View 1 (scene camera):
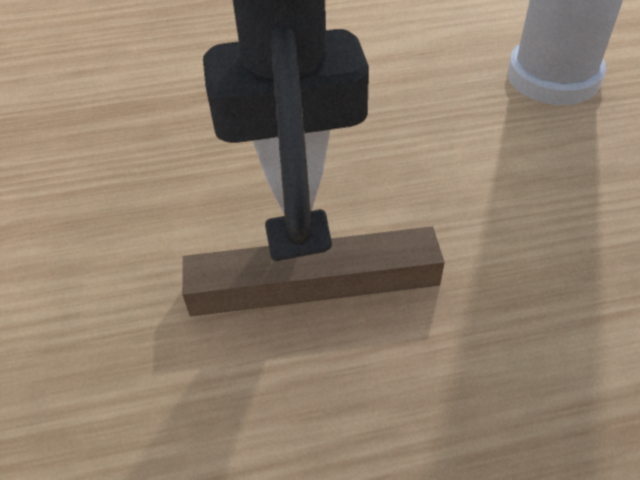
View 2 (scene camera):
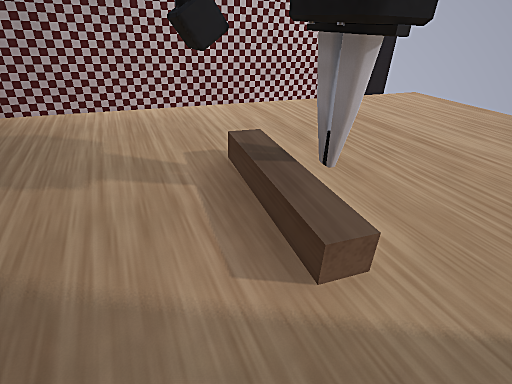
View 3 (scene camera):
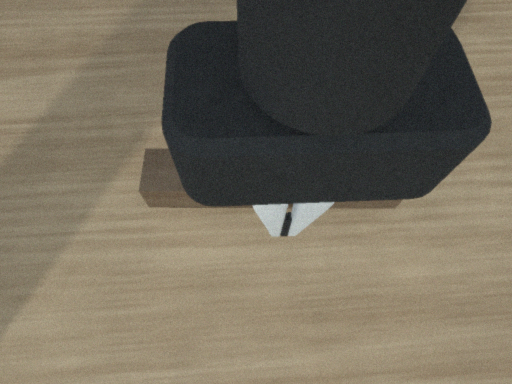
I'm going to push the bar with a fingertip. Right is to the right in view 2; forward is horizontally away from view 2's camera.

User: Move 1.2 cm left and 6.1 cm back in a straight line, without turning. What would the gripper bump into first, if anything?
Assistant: The bar
